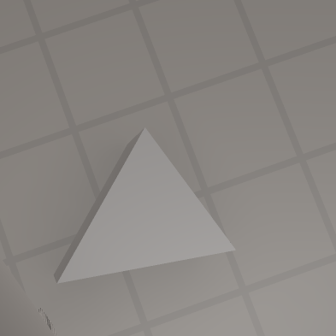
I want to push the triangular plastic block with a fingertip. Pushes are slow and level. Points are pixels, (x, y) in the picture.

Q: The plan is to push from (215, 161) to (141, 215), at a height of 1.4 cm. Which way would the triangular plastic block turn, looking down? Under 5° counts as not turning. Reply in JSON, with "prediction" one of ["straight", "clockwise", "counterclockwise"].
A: {"prediction": "straight"}
